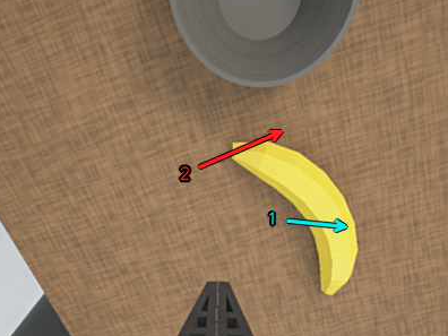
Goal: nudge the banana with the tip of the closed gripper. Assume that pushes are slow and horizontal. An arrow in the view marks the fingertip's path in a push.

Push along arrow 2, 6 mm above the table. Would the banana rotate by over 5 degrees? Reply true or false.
true
